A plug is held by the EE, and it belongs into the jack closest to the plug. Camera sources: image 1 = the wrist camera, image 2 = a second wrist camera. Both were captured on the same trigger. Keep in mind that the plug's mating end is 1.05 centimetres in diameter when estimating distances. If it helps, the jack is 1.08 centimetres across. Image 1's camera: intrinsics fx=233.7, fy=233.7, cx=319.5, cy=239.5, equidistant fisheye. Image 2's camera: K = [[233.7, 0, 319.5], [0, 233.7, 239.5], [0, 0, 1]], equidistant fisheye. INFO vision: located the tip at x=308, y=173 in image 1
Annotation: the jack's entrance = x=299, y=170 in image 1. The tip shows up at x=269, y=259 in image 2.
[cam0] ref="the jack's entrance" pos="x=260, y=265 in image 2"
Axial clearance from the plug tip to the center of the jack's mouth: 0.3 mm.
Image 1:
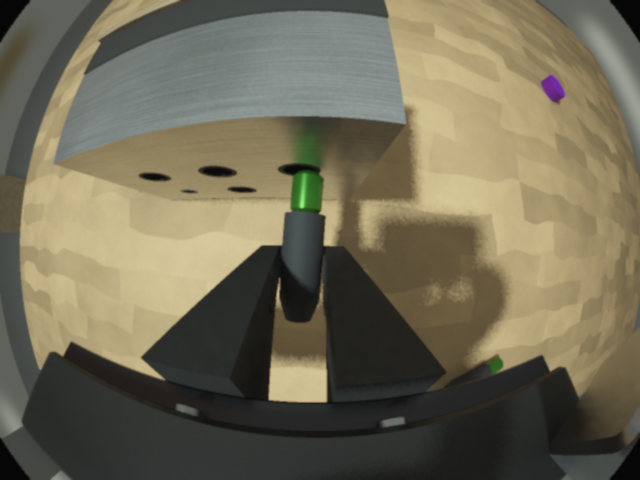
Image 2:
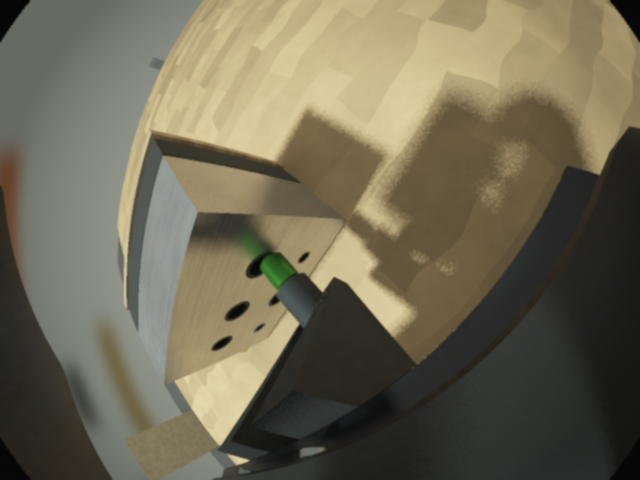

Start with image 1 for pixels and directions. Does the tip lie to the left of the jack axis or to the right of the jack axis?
Right
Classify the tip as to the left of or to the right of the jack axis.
Right
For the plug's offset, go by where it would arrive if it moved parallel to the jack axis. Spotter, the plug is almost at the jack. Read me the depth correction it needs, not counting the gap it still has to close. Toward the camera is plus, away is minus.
+2 mm
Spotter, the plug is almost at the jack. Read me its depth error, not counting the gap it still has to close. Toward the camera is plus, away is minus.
-2 mm
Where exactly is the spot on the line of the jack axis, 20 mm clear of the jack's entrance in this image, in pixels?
x=296, y=231
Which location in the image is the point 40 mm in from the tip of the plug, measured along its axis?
x=299, y=293
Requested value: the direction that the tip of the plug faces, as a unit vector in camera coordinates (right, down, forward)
[0.07, -1.00, 0.02]
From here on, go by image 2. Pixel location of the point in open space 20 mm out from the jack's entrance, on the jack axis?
x=294, y=302
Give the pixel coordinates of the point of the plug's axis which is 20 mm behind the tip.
x=302, y=297
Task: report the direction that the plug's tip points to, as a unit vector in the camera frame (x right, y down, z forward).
[-0.66, -0.65, 0.37]
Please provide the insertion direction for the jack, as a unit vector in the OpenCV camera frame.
[-0.69, -0.62, 0.39]
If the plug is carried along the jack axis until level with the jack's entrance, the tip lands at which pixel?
x=268, y=258
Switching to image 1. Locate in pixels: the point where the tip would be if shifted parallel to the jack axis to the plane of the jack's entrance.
x=308, y=172
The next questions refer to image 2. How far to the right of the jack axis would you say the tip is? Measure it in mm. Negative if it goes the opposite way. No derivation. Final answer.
4
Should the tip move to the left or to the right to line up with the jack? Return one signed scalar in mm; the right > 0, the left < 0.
-4
